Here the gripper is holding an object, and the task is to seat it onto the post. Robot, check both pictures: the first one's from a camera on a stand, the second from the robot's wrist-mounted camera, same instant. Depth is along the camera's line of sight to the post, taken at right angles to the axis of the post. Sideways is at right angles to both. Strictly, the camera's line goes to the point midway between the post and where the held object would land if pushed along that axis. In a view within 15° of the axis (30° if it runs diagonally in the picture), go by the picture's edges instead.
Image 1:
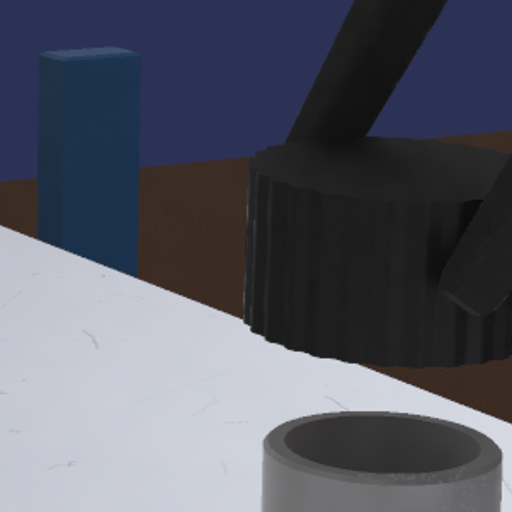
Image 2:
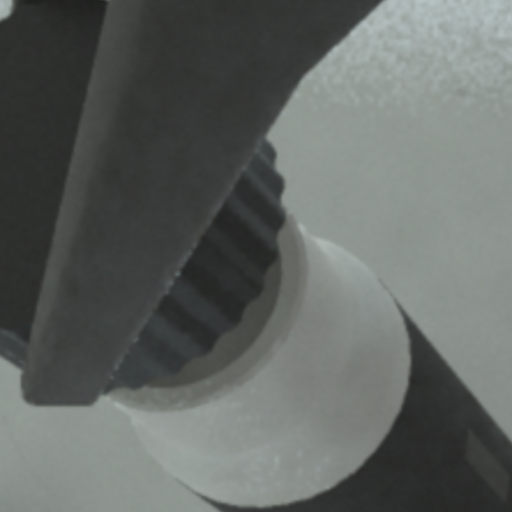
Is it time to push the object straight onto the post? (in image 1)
Yes. It's lined up and straight, so slide it straight on.
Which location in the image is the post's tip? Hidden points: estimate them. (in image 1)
(382, 443)
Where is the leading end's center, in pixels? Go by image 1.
(389, 323)
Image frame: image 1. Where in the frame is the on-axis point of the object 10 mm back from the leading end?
(394, 223)
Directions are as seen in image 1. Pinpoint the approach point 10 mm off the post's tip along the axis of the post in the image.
(385, 343)
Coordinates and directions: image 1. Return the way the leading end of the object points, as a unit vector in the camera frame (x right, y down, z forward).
[-0.02, 0.98, 0.20]
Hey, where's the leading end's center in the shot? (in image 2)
(121, 234)
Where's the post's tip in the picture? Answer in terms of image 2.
(178, 288)
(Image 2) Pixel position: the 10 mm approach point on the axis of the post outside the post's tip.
(129, 242)
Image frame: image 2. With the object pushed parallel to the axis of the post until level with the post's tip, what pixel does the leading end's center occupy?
(180, 290)
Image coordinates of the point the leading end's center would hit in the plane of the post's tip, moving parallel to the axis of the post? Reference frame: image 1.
(385, 444)
